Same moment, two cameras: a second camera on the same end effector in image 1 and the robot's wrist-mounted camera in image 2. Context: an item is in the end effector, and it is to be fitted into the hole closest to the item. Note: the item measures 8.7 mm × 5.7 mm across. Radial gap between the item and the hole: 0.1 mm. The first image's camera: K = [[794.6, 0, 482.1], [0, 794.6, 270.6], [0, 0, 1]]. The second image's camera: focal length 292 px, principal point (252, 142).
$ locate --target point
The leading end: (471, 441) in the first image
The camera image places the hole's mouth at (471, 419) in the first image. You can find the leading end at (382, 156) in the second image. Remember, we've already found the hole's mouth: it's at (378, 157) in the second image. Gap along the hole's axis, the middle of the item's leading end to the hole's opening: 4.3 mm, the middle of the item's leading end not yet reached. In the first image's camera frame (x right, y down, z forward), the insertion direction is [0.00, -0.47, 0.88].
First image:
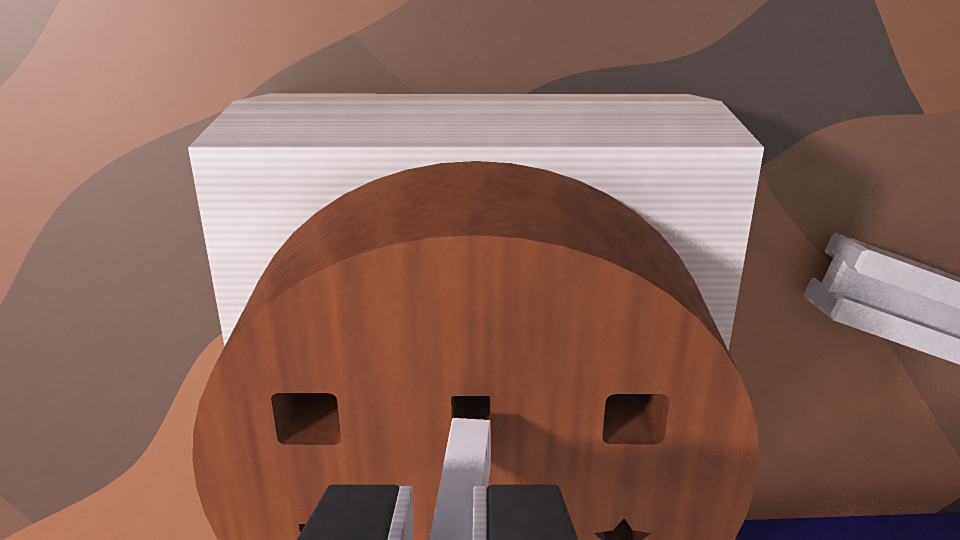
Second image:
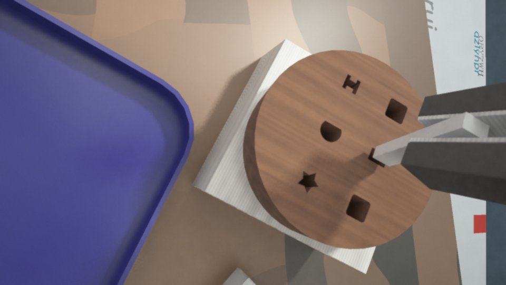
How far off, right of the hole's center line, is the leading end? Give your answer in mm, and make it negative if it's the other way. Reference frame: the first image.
+0.2
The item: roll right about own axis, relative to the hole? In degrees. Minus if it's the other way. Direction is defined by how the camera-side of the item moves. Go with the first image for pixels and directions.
0
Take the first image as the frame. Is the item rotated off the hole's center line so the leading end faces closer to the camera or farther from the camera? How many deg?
Closer, 2°
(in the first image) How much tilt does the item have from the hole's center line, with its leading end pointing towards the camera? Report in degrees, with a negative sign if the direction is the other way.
+2
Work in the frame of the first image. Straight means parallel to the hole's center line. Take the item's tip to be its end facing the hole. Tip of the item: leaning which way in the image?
Right
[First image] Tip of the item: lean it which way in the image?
Left
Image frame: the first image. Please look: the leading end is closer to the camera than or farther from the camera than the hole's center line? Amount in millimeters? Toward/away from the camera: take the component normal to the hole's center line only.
Farther, 0.6 mm
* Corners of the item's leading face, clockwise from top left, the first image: (451, 417), (491, 420), (490, 464), (453, 462)
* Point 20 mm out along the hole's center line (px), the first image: (468, 518)
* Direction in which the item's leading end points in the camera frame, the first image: [0.09, -0.50, 0.86]
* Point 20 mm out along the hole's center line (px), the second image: (410, 152)
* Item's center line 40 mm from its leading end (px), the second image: (465, 129)
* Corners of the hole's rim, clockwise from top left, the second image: (372, 147), (388, 156), (384, 168), (367, 158)
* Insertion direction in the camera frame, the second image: [-0.21, 0.15, 0.97]
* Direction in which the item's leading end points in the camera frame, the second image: [-0.22, 0.25, 0.94]
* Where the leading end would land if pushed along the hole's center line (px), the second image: (376, 157)
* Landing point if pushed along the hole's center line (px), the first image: (472, 422)
